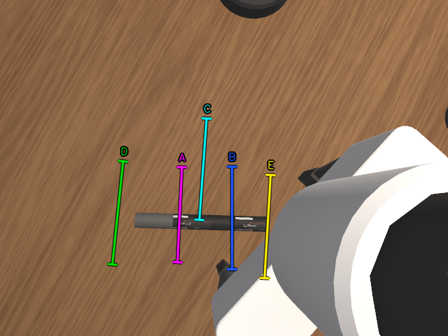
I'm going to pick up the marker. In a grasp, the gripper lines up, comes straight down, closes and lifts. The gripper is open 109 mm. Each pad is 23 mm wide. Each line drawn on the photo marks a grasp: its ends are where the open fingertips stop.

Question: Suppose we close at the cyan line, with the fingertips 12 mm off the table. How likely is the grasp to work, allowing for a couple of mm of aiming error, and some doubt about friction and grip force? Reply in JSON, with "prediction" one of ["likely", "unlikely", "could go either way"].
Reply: {"prediction": "unlikely"}
